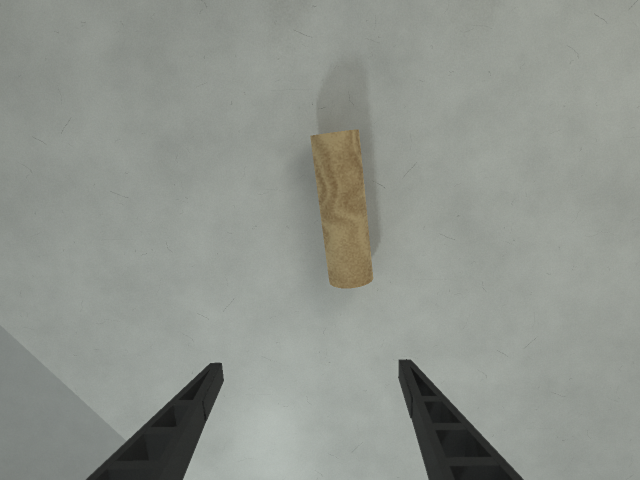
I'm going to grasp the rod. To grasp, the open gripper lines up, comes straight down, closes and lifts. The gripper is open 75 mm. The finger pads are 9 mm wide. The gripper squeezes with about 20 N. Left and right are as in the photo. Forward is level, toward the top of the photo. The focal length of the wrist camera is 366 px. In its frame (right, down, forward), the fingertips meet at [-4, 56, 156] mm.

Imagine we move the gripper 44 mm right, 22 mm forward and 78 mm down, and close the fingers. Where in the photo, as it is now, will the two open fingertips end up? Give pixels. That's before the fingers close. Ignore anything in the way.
[326, 264] and [449, 261]

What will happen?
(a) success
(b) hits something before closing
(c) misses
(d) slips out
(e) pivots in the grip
d

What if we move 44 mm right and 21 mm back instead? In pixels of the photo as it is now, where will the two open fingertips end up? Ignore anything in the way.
[324, 414] and [496, 412]

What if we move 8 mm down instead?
[228, 360] and [394, 357]
